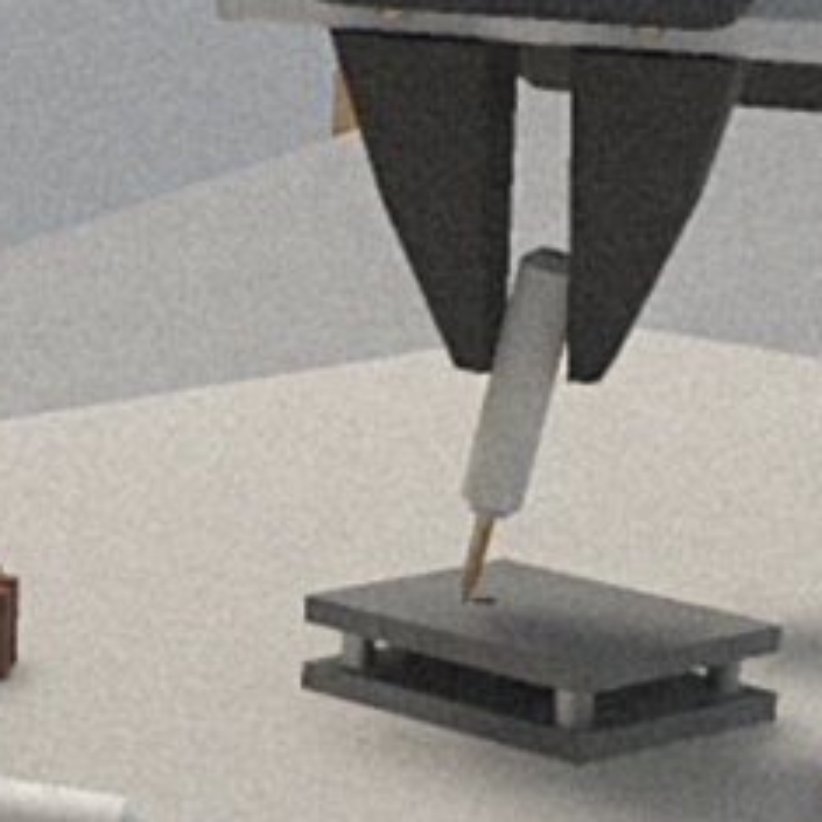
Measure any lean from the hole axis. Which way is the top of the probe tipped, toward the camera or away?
toward
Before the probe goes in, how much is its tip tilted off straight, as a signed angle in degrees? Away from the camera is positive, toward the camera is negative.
+5°
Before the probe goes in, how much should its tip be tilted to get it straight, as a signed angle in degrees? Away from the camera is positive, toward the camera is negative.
-5°
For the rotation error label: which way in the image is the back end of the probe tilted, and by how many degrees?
Right, 11°
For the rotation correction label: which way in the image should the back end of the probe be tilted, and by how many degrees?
Left, 11°
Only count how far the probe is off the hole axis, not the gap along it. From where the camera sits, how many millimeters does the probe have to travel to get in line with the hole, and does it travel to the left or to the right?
2.9 mm, to the right
